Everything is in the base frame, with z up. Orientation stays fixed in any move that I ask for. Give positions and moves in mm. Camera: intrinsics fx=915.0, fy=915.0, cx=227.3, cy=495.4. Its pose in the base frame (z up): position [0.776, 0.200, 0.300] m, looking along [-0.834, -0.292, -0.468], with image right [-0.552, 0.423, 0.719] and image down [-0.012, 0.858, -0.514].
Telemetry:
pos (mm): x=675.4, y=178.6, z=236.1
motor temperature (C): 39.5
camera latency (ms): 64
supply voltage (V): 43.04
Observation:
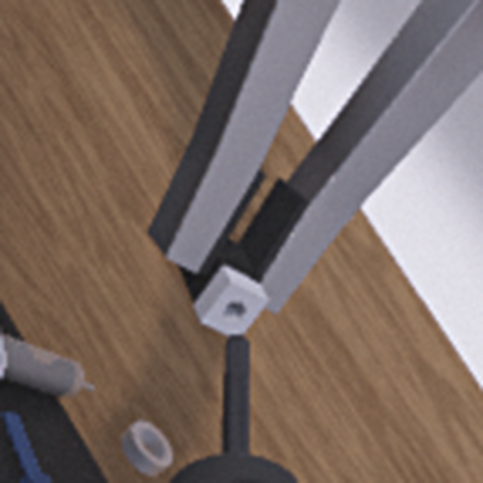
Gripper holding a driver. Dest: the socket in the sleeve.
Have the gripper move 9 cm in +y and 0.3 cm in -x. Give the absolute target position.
x=672.4, y=268.6, z=236.1
